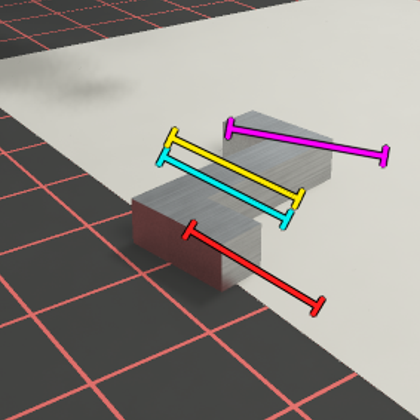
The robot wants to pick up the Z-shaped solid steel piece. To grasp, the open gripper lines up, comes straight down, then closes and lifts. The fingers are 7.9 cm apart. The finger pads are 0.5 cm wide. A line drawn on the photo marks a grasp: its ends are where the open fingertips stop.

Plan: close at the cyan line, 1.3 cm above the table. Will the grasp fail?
No.
